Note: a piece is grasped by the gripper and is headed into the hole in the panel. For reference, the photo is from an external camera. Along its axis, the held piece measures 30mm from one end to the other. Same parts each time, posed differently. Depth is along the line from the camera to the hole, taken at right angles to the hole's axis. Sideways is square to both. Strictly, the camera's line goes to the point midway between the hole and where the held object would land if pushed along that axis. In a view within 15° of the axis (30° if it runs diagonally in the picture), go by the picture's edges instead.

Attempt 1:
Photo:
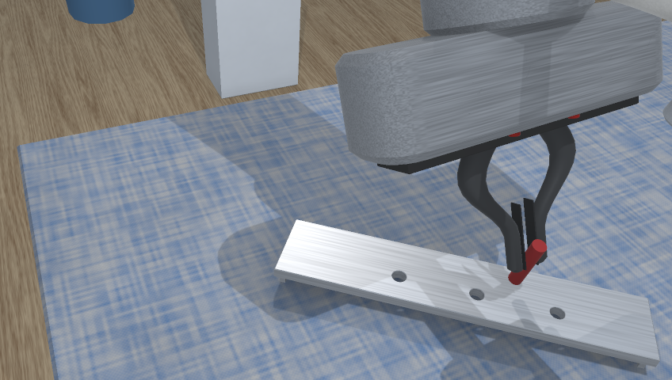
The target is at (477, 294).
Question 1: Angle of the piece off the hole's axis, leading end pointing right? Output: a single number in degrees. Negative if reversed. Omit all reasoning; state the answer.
-8
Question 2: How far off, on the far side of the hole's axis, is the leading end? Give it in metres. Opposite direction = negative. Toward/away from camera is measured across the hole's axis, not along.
0.0119
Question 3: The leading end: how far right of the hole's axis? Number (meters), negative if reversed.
0.0144
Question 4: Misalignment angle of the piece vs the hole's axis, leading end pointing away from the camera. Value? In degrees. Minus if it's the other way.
8
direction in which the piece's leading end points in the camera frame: [-0.14, 0.62, 0.77]

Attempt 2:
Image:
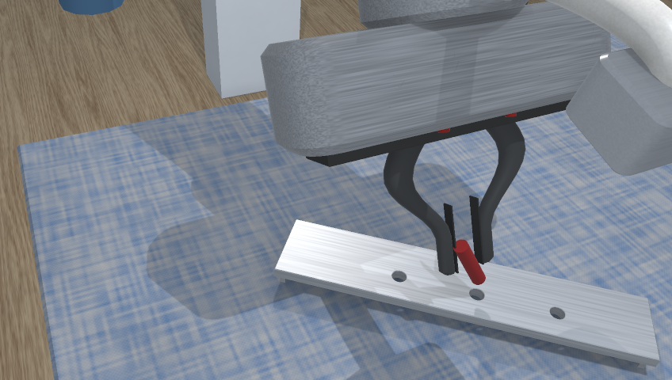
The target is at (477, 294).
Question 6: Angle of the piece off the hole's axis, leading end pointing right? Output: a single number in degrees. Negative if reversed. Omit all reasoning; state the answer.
23
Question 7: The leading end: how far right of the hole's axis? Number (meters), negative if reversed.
-0.0018
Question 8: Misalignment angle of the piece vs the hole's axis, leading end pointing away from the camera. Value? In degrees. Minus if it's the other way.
20
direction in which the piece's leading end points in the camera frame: [0.43, 0.59, 0.69]

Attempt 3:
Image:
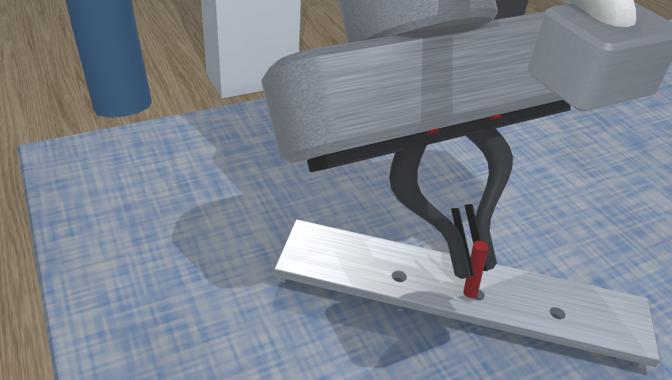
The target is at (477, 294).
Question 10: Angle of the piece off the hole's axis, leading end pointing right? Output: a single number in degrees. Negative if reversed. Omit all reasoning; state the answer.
5
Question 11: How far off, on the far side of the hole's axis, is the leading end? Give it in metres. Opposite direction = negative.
-0.0036
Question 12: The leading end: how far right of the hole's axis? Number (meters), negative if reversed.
-0.0032
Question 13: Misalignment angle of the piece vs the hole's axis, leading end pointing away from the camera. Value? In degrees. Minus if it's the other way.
-5
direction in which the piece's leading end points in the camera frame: [-0.03, 0.82, 0.57]

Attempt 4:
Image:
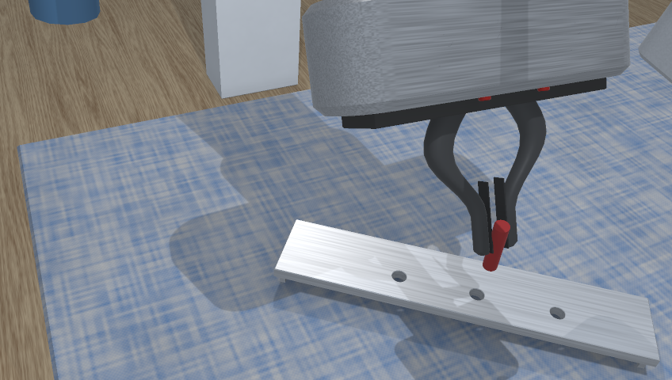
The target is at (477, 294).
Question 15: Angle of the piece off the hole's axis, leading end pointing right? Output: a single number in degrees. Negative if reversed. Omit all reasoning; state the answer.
1
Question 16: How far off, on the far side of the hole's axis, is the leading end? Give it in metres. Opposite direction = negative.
0.0007
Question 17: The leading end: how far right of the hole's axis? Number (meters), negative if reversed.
0.0012
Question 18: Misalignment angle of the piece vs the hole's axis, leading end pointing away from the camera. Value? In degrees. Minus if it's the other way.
9
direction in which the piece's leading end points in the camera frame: [0.02, 0.66, 0.75]

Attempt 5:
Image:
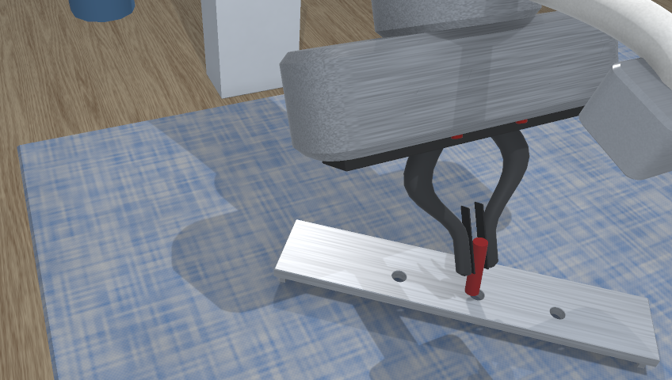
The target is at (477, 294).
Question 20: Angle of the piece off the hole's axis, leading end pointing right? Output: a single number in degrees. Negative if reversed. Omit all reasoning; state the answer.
7
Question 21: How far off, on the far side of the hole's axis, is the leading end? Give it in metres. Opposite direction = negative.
-0.0029
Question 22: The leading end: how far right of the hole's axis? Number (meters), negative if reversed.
-0.0028
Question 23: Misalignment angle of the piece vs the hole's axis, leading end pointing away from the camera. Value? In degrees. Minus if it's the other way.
-7
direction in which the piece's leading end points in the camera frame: [-0.01, 0.85, 0.53]

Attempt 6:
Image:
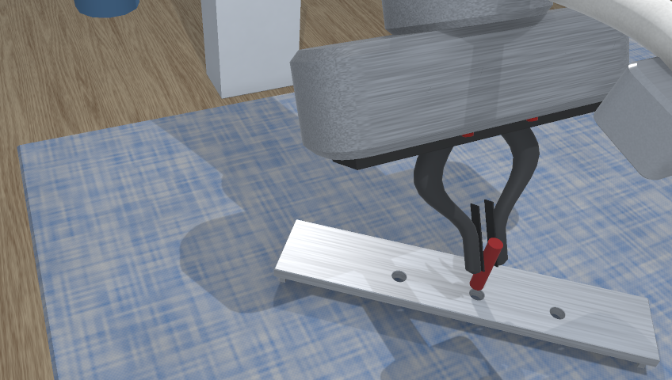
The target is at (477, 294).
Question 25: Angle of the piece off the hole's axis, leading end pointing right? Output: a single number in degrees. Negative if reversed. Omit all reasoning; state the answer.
-4
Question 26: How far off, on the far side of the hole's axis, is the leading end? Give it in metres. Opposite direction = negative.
0.0009
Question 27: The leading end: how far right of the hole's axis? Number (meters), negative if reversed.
-0.0017
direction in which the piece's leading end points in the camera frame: [-0.14, 0.74, 0.66]

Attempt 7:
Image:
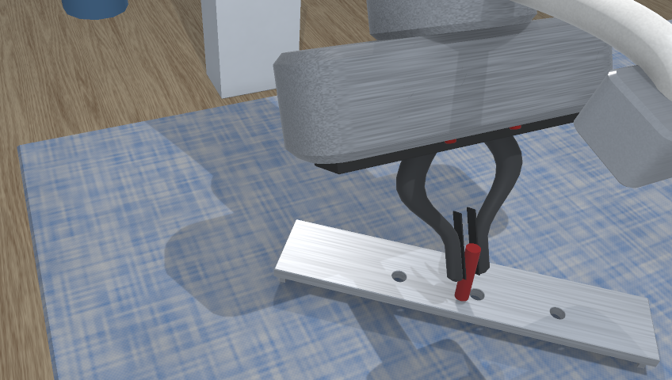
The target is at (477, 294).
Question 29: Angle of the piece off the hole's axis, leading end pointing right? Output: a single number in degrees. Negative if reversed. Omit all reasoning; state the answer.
3
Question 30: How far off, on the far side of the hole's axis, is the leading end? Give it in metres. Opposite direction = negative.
-0.0072
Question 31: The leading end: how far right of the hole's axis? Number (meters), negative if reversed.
-0.0067
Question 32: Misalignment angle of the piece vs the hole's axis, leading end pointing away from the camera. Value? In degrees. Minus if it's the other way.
-7
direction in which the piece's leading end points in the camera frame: [-0.07, 0.84, 0.55]
